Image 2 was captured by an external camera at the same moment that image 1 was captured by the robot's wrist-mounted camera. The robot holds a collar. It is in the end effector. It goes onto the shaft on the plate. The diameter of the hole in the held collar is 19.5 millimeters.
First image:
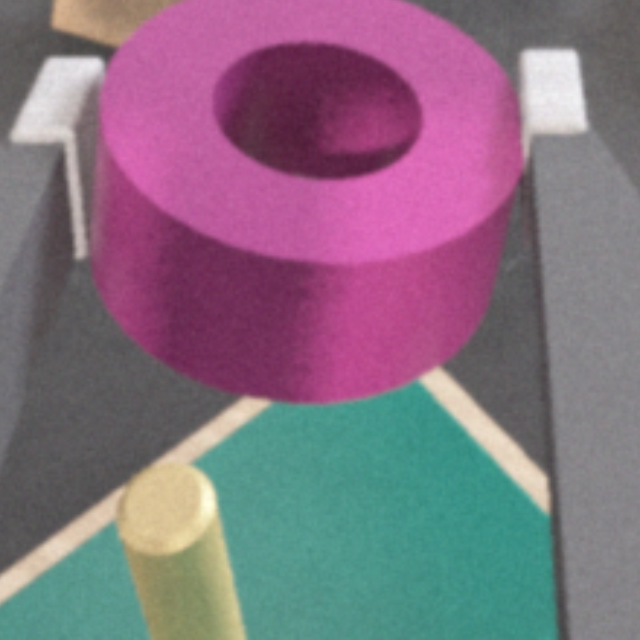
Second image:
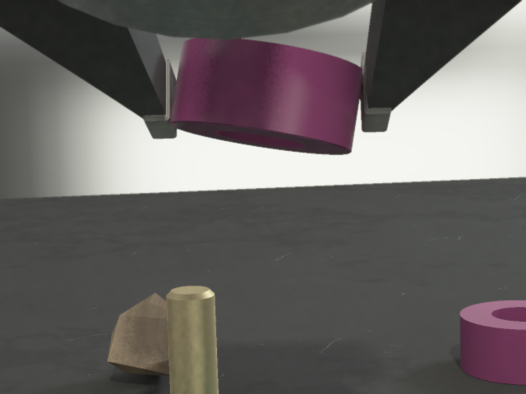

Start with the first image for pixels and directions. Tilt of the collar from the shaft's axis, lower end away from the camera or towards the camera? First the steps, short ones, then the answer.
Lower end at [296, 245]
10 mm back along its center line: [308, 167]
If it were straight, that would be at [287, 181]
The difference has a component of 10.8 px away from the camera
At about 8.51 px/mm, that's 10.8 / 8.51 = 1.3 mm
Its top leans asin(1.3 / 10) = 7° that way, so its lower end points towards the camera
So: Towards

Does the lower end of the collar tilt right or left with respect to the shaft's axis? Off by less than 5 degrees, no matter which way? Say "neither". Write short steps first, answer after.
Lower end at [296, 245]
10 mm back along its center line: [308, 167]
If it were straight, that would be at [287, 181]
The difference has a component of 23.8 px right
At about 10.8 px/mm, that's 23.8 / 10.8 = 2.2 mm
Its top leans asin(2.2 / 10) = 13° that way, so its lower end points left
So: Left

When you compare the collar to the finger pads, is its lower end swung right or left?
Left

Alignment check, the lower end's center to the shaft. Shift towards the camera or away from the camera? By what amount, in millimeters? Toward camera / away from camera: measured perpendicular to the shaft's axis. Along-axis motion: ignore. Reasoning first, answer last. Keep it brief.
The first image: lower end at [296, 245], shaft at [163, 502]
The second image: lower end at [260, 139], shaft at [190, 289]
Let g be the gap along the axis, d the offset away from the first image's camera, and s the offset to the right in the first image
s ≈ 17.4 mm
In the first image it looks 18.6 mm out along the axis: 0.49 g + 0.87 d - 0.08 s = 18.6
In the second image it looks 31.2 mm out along the axis: 0.98 g + 0.21 d + 0.03 s = 31.2
Solving: g = 30.0 mm, d = 6.1 mm
So: 6.1 mm towards
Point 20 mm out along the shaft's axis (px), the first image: [137, 400]
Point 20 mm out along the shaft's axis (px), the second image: [186, 194]
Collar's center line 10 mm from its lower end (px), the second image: [267, 93]
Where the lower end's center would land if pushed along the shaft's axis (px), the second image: [265, 277]
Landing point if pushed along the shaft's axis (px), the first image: [317, 409]

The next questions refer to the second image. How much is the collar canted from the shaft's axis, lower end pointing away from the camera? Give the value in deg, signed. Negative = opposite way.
-10

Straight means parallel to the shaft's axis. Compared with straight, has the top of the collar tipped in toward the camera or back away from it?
It has tipped 10 degrees back away from the camera.
